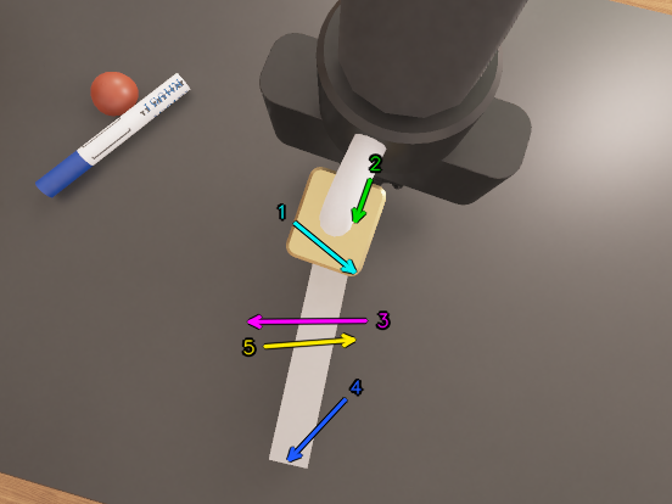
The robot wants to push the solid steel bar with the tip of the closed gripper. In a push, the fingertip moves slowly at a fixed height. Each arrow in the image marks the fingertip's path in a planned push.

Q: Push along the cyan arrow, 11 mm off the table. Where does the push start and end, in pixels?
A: From (295, 223) to (353, 271)

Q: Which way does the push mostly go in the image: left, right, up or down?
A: right

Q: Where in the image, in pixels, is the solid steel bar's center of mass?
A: (318, 324)

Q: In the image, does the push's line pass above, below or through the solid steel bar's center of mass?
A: Above it

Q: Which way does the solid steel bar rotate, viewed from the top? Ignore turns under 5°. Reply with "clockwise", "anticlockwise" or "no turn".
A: clockwise
